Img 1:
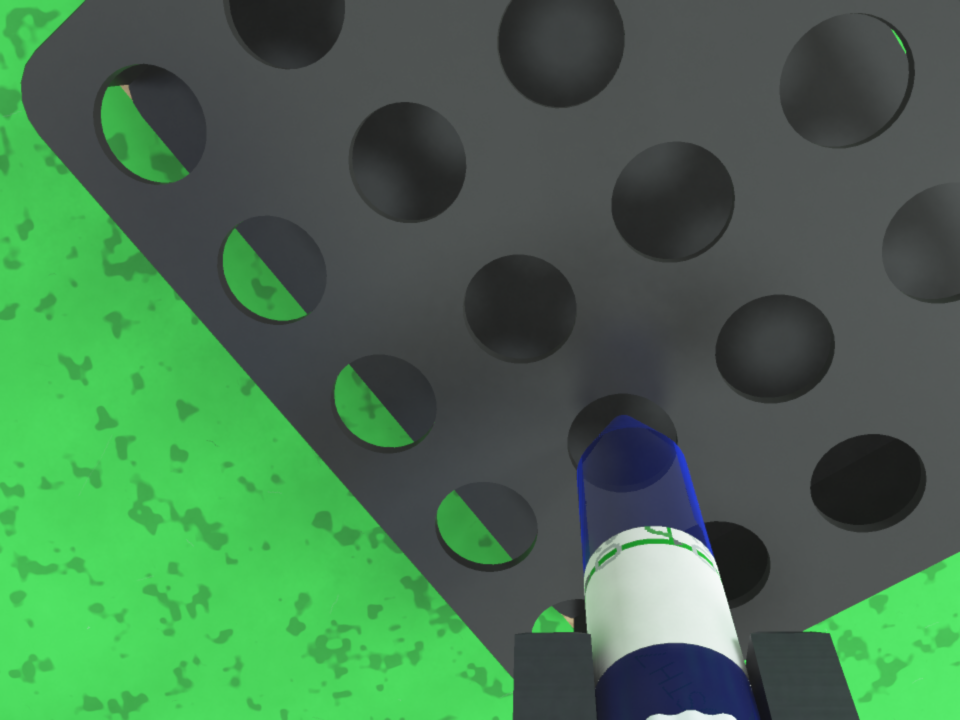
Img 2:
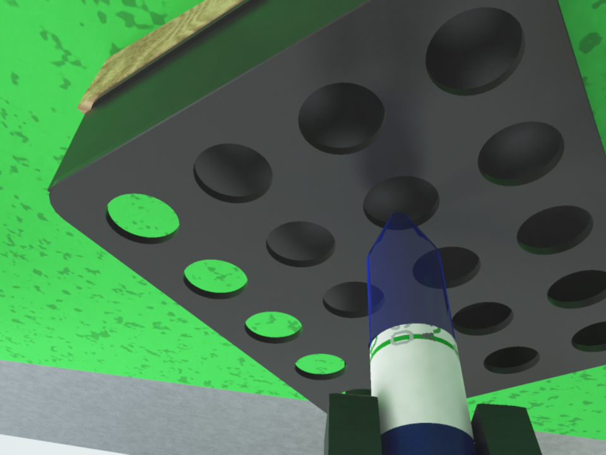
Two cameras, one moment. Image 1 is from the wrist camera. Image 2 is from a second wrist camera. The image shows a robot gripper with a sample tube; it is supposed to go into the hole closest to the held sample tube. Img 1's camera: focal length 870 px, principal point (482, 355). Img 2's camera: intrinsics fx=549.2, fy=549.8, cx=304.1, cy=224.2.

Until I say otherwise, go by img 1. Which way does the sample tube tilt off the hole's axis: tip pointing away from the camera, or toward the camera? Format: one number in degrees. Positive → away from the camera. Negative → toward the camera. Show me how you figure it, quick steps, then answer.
If it were straight, the sample tube would be seen about 25° from end-on
It's seen about 30° from end-on
Its back end leans 30 - 25 = 5° away from the camera, so its tip points toward the camera
=> -5
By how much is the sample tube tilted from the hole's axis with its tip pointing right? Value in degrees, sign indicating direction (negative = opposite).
-2
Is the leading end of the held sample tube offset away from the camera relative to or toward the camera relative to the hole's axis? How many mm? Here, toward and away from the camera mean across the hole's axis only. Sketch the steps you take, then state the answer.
Img 1: tip at (623, 425), hole at (622, 444)
Img 2: tip at (398, 218), hole at (401, 204)
Let g be the gap along the axis, d the offset away from img 1's camera, and s the offset to the right in img 1
s ≈ 0.7 mm
In img 1 it looks -4.4 mm out along the axis: 0.44 g + 0.9 d = -4.4
In img 2 it looks 4.9 mm out along the axis: 0.71 g - 0.7 d - 0.12 s = 4.9
Solving: g = 1.5 mm, d = -5.6 mm
=> 5.6 mm toward
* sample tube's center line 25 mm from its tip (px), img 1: (633, 482)
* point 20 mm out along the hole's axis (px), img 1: (626, 482)
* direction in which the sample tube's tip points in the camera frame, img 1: [0.06, -0.42, 0.90]
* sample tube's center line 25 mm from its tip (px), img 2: (403, 268)
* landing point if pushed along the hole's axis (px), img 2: (398, 215)
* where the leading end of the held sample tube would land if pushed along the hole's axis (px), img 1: (622, 423)
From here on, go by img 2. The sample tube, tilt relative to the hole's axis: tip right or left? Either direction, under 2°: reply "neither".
neither
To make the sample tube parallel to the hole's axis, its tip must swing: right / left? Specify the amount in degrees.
1° left
